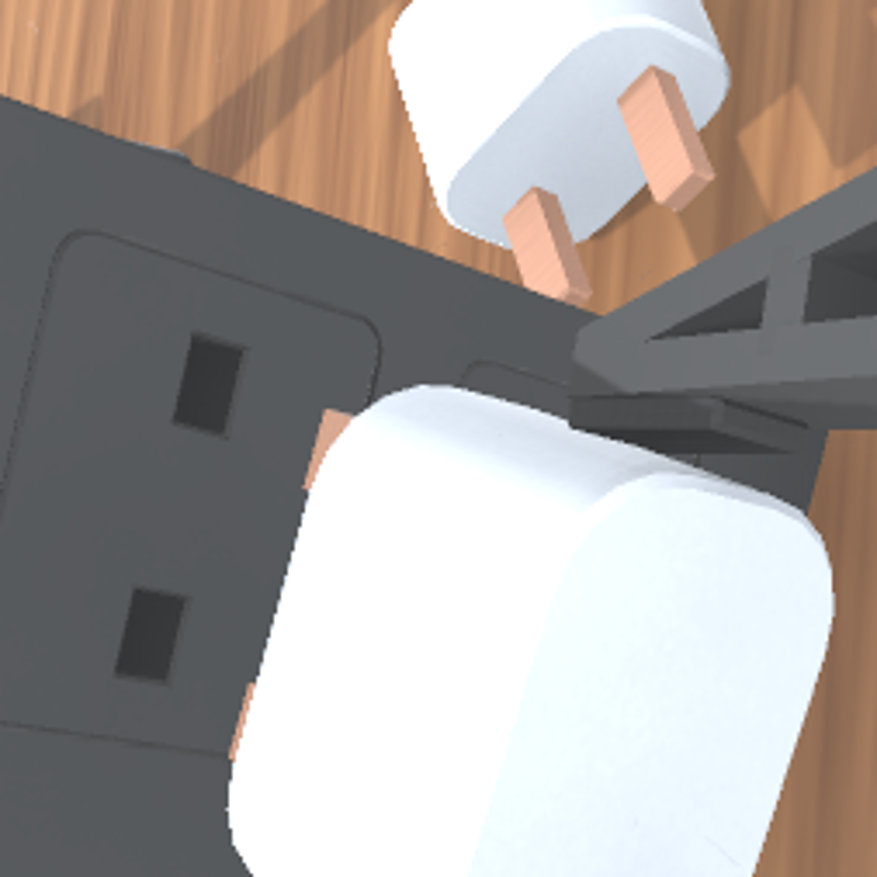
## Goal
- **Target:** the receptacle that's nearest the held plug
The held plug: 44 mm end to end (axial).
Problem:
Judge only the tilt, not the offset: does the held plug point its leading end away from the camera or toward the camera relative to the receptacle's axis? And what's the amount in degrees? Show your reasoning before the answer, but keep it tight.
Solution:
Leading end at [294, 587]
30 mm back along its center line: [518, 709]
If it were straight, that would be at [541, 663]
The difference has a component of 6.8 px toward the camera
At about 10.96 px/mm, that's 6.8 / 10.96 = 0.6 mm
Its tail end leans asin(0.6 / 30) = 1° that way, so its leading end points away from the camera
So: Away, 1 deg

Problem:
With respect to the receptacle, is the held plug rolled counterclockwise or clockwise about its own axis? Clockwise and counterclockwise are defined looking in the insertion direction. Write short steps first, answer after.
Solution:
Across its leading end, its midline runs from [247, 758] to [343, 412]
Matched to the receptacle, that would run from [242, 757] to [347, 413]
So it's rolled about 2° counterclockwise
So: Counterclockwise

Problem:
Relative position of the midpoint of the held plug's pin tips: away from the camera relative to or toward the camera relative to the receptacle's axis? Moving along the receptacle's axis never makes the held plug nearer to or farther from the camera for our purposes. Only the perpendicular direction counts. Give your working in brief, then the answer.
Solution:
Leading end at [294, 587], receptacle at [181, 511]
Gap along the axis ≈ 21.4 mm
Pushed straight in, it lands at [153, 545]
Its miss has a component of 18.0 px toward the camera
Scale that way ≈ 10.25 px/mm
Offset = 18.0 / 10.25 = 1.8 mm
So: Toward

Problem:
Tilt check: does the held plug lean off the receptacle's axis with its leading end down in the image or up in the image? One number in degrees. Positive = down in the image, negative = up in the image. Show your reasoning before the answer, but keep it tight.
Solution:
Leading end at [294, 587]
30 mm back along its center line: [518, 709]
If it were straight, that would be at [541, 663]
The difference has a component of 50.4 px down in the image
At about 14.71 px/mm, that's 50.4 / 14.71 = 3.4 mm
Its tail end leans asin(3.4 / 30) = 7° that way, so its leading end points up in the image
So: -7

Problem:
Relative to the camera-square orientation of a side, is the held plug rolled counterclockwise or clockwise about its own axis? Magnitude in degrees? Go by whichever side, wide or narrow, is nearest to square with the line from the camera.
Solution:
Counterclockwise, 15 deg

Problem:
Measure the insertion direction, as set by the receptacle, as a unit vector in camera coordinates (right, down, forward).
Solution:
[-0.67, -0.22, 0.71]

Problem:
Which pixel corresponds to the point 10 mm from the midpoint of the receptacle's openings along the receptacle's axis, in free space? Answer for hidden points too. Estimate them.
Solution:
[245, 529]

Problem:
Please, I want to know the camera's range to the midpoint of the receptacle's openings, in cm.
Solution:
18.8 cm

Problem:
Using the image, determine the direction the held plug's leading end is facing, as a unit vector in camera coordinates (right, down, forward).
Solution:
[-0.62, -0.33, 0.71]

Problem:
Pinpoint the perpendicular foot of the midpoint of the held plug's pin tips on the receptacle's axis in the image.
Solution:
[324, 551]
